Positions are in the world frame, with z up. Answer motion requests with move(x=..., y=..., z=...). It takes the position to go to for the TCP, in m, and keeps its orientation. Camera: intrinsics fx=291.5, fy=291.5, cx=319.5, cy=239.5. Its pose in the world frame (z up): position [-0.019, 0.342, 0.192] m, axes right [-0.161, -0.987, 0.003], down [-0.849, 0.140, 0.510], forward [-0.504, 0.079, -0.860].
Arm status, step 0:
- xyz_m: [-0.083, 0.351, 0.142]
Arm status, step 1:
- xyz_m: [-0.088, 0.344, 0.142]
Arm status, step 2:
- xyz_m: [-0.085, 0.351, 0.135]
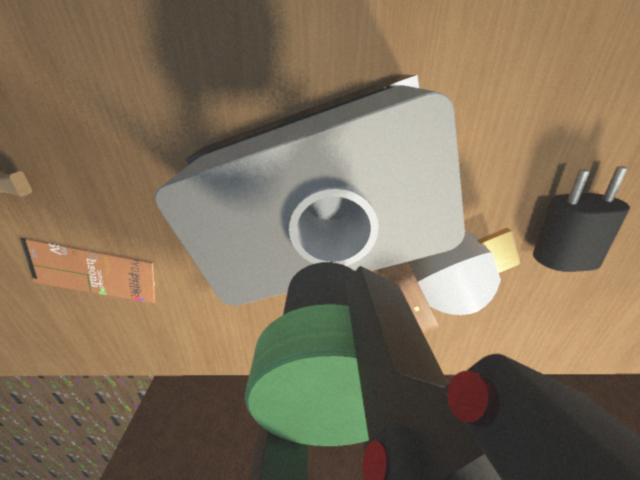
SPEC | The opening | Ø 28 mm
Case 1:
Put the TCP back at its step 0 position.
move(x=-0.083, y=0.351, z=0.142)
